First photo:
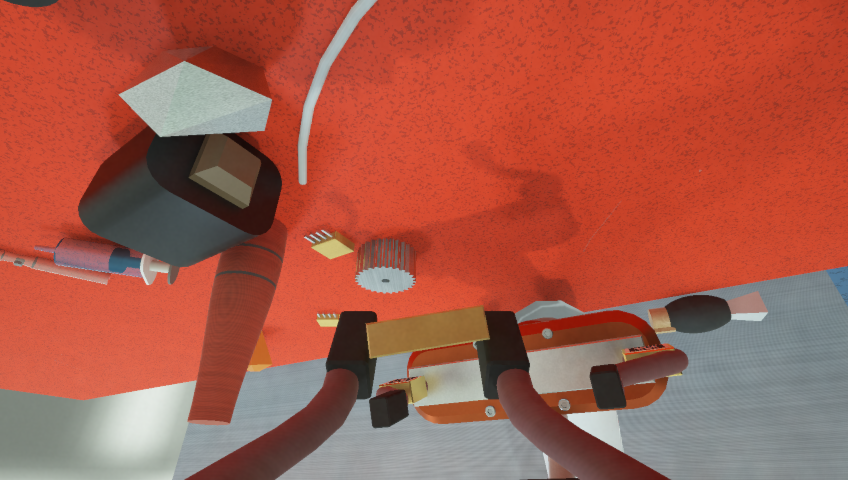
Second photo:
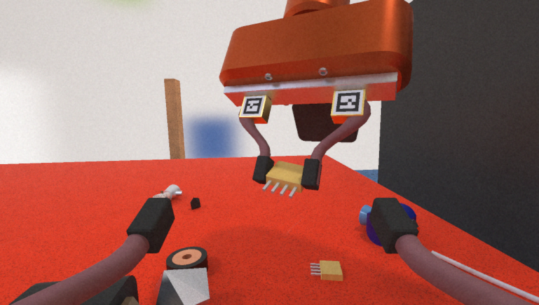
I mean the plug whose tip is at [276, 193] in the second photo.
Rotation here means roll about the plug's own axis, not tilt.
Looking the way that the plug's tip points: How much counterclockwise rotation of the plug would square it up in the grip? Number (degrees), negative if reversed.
-9

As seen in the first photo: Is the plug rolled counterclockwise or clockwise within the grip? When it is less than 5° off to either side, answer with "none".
Counterclockwise

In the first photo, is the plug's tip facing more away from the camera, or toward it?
Away
